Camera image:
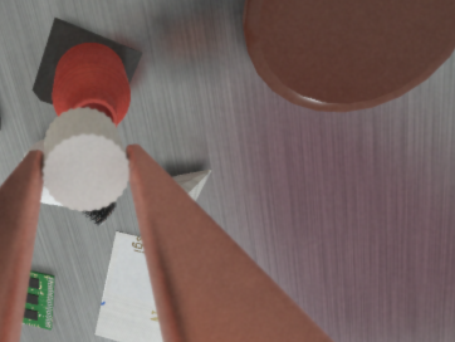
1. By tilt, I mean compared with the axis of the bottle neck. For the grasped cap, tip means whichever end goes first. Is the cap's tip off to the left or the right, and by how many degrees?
The left, 3.0°

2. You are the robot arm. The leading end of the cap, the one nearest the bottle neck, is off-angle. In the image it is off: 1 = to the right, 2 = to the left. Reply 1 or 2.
2

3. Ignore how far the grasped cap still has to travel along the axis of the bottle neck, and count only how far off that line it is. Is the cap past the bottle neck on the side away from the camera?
No

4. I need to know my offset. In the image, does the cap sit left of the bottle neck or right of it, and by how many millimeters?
Left of it, 4.5 mm

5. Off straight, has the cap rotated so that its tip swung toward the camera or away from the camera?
Away from the camera

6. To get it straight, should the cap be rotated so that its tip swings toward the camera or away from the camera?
Toward the camera
